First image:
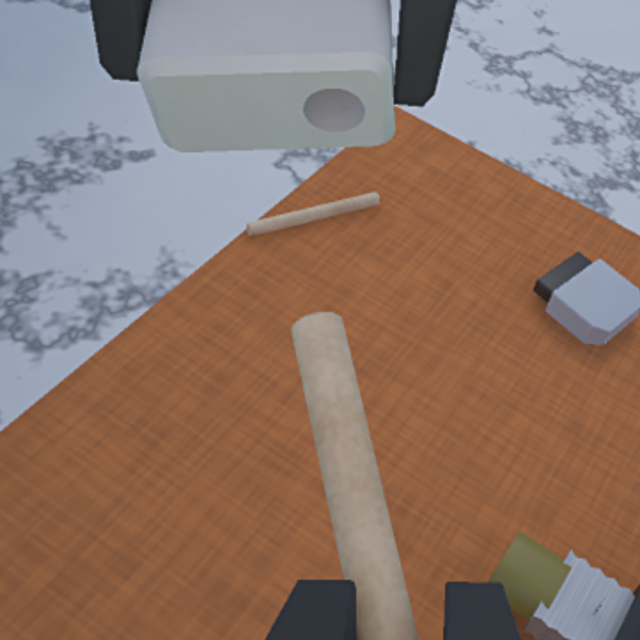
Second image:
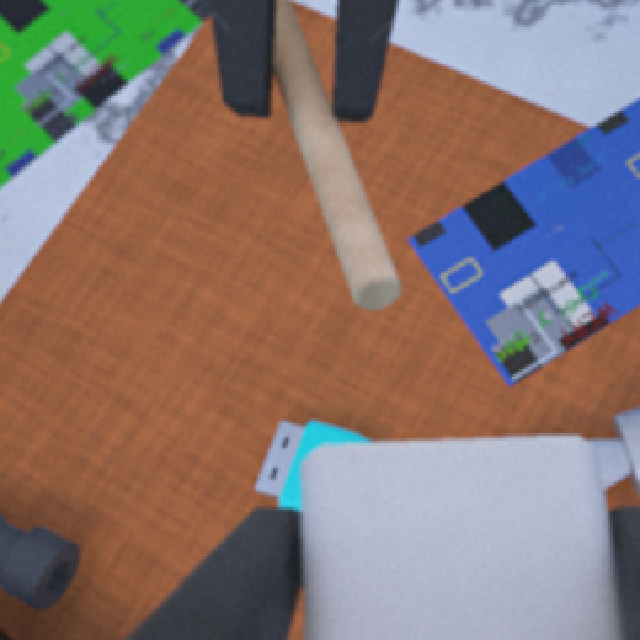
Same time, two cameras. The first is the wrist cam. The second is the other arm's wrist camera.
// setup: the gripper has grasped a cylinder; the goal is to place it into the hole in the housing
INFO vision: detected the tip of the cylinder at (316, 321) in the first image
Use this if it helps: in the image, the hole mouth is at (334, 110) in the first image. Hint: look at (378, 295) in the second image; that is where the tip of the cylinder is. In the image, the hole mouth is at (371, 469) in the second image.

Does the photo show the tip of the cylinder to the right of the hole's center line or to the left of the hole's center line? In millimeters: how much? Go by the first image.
1.5 mm left

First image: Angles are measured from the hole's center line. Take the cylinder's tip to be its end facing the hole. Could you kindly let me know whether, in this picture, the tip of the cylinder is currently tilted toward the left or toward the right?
The tip is tilted toward the left.

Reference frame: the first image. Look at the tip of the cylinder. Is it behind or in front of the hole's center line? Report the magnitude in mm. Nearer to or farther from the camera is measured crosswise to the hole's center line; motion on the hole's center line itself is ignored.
8.3 mm behind

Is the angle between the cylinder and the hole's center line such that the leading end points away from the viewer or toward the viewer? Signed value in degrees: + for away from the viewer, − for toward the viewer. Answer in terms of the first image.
-9

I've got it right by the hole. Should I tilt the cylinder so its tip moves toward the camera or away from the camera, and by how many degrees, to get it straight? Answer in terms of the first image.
Tip away from the camera, 9°
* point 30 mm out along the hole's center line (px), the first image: (329, 307)
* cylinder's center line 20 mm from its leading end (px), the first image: (353, 486)
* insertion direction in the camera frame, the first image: [-0.07, -0.81, 0.58]
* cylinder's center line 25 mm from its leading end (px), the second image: (329, 162)
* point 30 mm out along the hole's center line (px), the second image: (358, 237)
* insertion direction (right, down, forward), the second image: [0.08, 0.83, -0.55]
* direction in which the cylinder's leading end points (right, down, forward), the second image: [0.30, 0.70, -0.65]
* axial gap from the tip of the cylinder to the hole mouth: 26.6 mm
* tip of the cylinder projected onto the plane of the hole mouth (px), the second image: (391, 498)
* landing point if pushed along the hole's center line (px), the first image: (321, 154)

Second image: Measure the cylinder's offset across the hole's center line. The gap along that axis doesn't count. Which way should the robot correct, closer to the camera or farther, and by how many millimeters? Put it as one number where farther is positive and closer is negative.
-8.2 mm

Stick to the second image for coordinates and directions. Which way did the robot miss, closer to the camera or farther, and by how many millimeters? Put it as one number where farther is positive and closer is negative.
+8.2 mm
